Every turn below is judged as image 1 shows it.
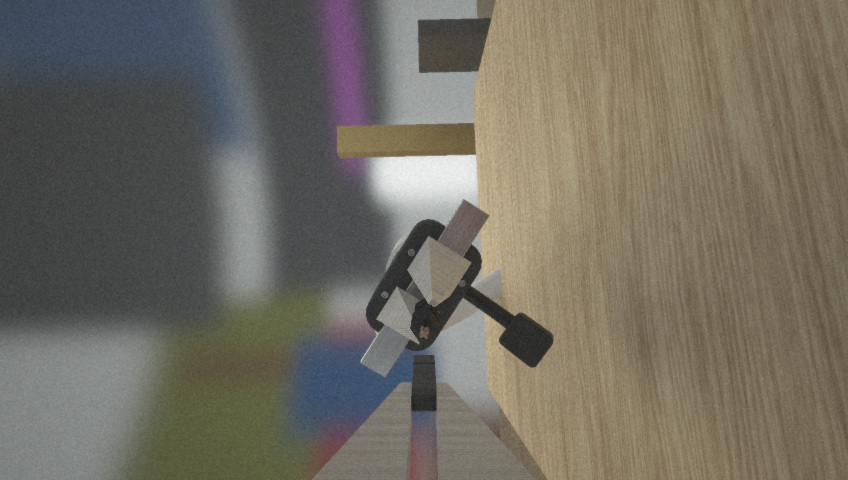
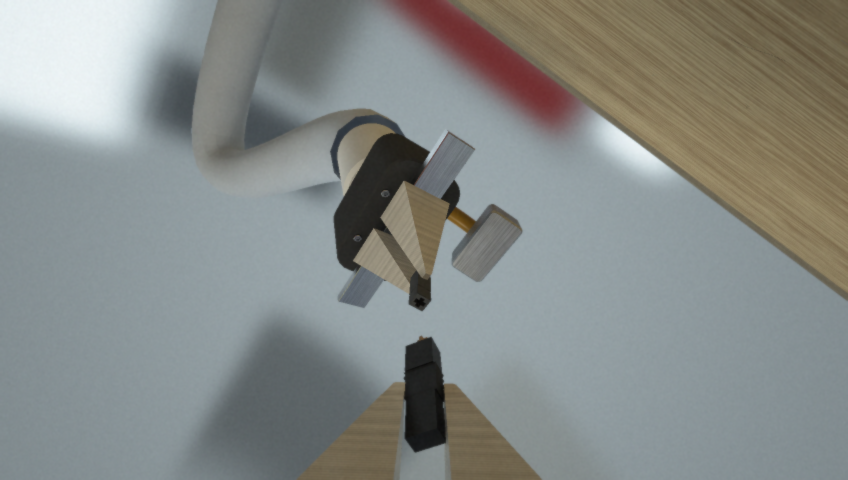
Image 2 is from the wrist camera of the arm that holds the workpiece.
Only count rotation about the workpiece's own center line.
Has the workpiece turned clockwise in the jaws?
Yes
